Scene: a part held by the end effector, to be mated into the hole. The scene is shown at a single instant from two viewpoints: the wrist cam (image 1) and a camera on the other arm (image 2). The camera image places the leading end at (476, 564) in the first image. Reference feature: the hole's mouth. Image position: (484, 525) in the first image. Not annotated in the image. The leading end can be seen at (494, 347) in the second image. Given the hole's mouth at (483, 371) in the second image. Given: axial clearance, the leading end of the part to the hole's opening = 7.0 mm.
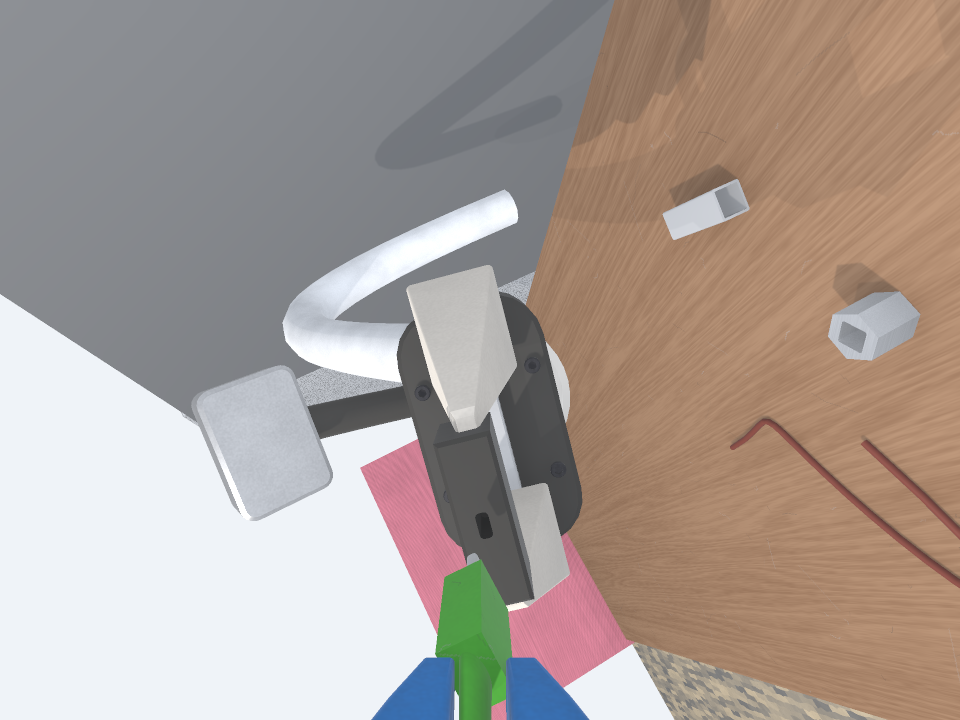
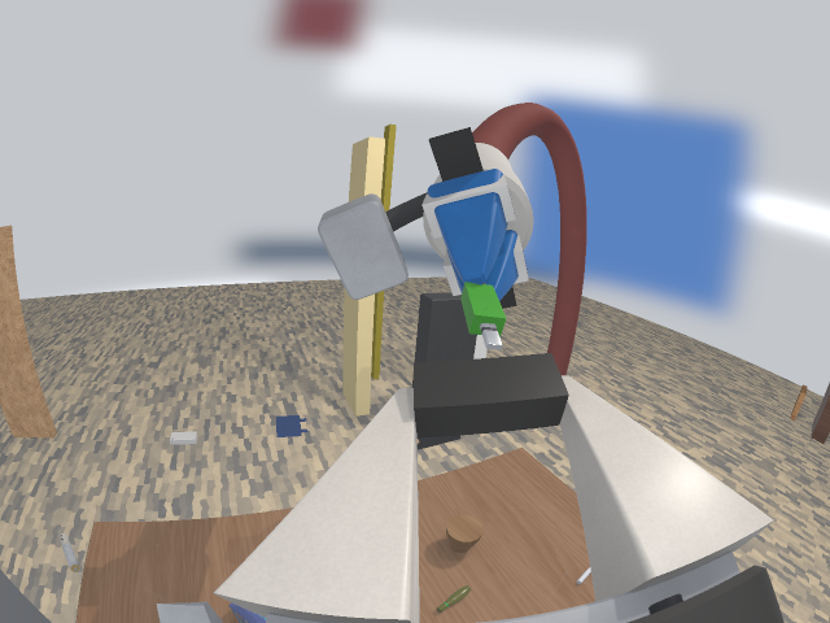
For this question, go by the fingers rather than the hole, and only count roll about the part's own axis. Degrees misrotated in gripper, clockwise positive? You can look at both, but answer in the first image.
-27.1°

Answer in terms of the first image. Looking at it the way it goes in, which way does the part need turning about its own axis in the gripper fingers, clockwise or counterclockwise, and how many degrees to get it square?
27.1° clockwise

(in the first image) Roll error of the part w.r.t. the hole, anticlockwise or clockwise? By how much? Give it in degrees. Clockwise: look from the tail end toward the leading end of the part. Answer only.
12.5° anticlockwise

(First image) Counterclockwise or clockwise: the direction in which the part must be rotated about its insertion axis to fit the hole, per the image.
clockwise

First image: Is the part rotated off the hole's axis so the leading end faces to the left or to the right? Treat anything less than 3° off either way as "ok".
ok

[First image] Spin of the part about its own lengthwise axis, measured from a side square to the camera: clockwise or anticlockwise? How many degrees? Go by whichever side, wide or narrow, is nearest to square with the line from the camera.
27.6° anticlockwise

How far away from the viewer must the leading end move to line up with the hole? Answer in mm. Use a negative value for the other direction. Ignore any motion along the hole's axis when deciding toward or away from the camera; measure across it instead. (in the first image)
-4.5

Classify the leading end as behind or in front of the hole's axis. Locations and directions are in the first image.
Behind

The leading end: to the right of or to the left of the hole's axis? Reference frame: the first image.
Left

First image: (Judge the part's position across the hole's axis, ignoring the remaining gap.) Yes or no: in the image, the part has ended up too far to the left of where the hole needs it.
Yes

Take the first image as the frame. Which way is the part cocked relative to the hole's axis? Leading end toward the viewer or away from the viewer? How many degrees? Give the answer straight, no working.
1.5° away
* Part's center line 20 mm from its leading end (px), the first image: (476, 626)
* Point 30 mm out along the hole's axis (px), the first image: (481, 614)
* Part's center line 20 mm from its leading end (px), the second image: (482, 308)
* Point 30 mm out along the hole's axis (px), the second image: (469, 309)
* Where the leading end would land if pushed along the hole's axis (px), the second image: (498, 364)
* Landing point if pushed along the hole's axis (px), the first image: (477, 547)

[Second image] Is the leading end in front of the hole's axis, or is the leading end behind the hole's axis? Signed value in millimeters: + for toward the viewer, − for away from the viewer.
1.4

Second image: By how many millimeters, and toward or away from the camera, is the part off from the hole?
1.4 mm toward the camera.

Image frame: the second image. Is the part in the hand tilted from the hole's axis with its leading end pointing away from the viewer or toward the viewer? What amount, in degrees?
1.3° toward
